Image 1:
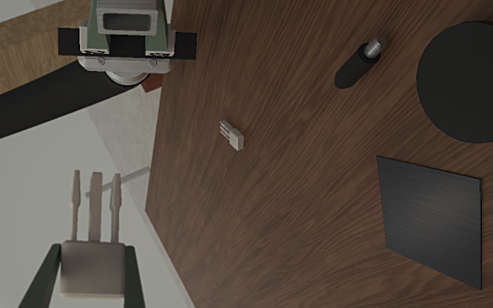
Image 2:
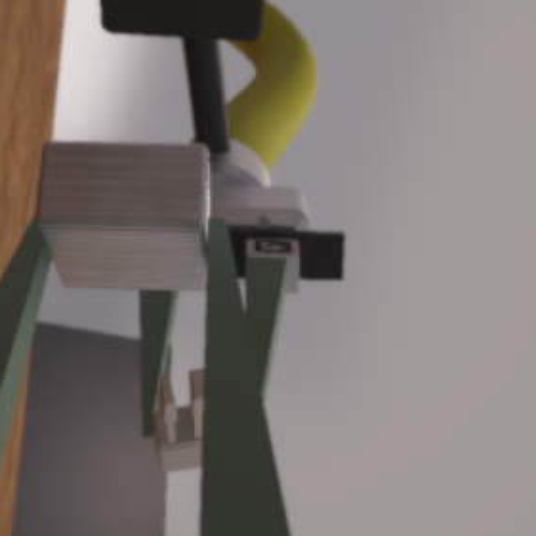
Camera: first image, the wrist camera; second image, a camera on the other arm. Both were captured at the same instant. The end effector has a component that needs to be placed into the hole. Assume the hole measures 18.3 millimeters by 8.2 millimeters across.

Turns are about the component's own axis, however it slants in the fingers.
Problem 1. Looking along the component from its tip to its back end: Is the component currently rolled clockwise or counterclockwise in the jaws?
counterclockwise

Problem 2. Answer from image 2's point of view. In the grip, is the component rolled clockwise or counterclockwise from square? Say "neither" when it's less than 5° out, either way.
counterclockwise

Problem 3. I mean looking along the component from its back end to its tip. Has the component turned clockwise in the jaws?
yes

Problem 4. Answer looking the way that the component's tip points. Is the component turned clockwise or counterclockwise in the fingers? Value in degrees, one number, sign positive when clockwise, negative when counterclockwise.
11
